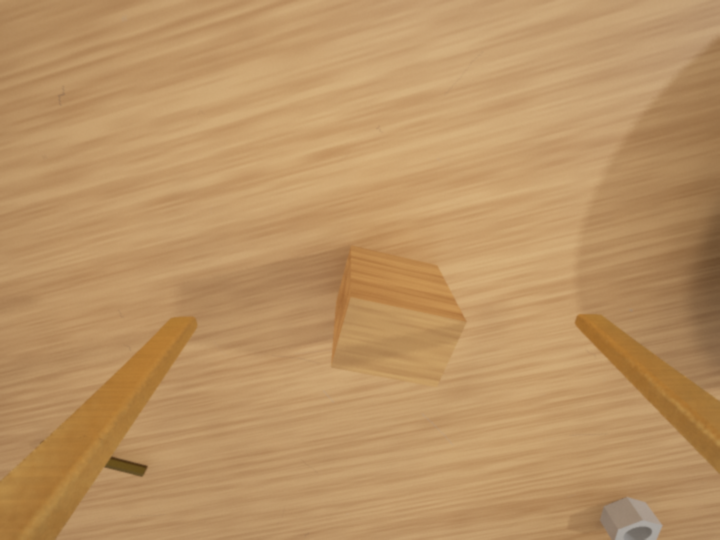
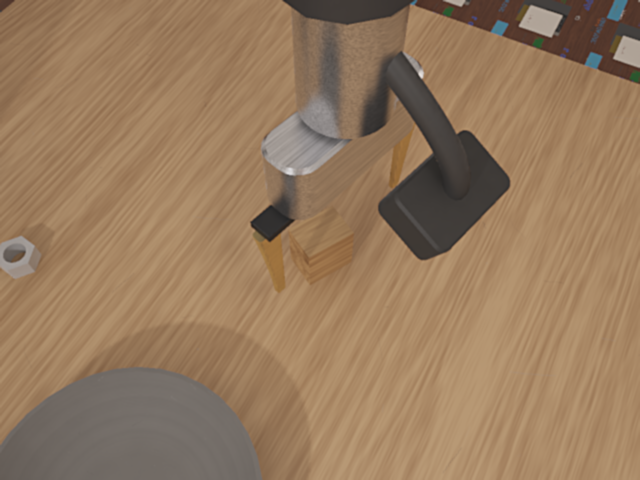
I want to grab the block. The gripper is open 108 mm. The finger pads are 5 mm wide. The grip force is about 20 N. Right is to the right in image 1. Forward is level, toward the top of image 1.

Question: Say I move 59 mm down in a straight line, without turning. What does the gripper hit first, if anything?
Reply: The table
